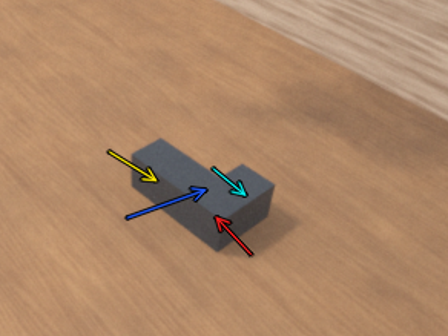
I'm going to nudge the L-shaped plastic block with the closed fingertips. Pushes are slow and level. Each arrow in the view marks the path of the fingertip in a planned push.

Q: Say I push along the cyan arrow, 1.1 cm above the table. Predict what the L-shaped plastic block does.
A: It slides, and turns clockwise by about 20° (seen from above).
